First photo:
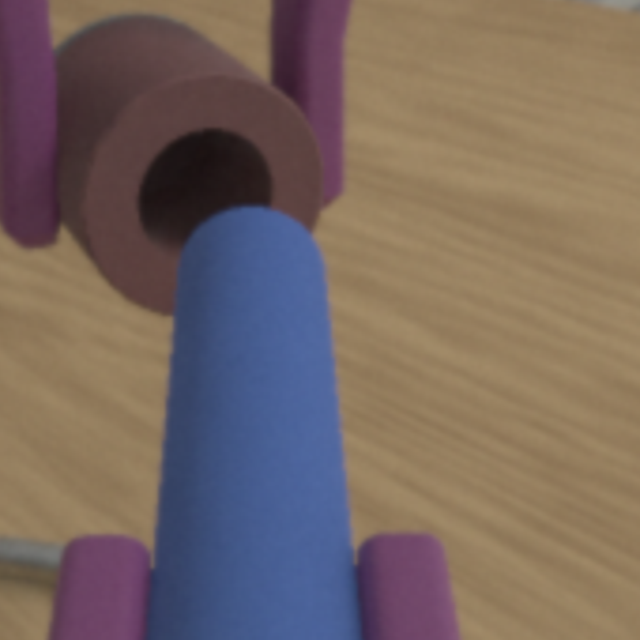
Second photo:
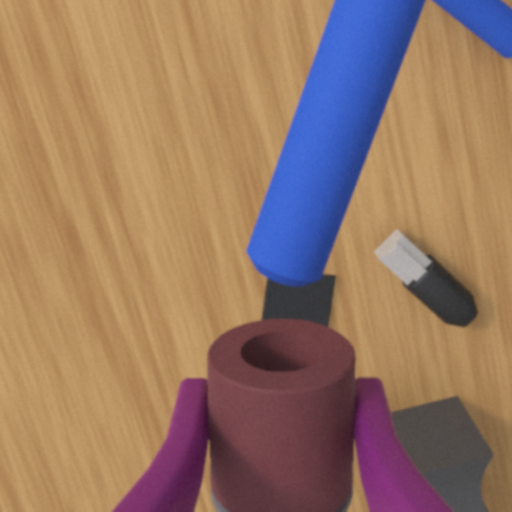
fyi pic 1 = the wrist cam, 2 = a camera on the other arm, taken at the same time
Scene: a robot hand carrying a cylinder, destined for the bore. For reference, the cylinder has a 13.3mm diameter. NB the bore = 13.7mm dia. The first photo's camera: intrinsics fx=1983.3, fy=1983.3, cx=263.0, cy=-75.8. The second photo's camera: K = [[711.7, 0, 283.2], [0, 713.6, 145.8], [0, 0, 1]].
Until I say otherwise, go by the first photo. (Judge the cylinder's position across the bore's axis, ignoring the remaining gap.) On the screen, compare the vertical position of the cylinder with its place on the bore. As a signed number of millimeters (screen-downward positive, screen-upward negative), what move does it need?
-3 mm
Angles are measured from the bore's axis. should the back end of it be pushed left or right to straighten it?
right
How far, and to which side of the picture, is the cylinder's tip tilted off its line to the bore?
19° to the right
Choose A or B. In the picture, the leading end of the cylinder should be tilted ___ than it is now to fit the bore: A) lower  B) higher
A
